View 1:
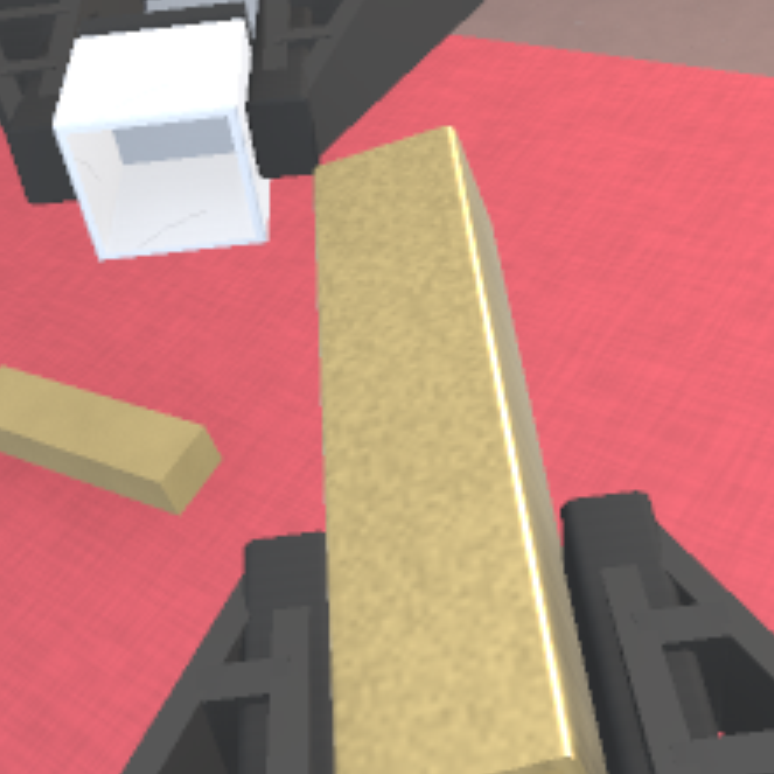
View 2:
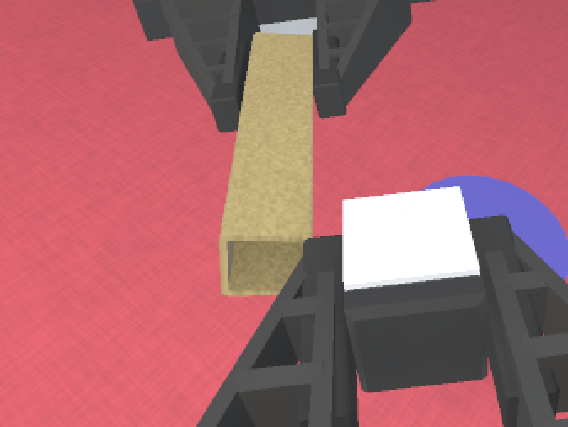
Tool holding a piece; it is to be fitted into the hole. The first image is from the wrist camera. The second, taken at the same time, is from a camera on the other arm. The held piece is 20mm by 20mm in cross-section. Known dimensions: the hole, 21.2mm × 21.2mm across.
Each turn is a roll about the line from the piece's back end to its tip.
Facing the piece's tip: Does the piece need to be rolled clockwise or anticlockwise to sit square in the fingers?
Anticlockwise
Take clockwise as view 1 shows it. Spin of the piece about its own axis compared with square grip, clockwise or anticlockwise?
Anticlockwise
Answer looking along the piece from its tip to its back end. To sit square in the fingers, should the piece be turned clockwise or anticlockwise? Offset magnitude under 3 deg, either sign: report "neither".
Anticlockwise
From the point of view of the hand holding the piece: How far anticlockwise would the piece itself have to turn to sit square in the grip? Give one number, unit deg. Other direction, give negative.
-13
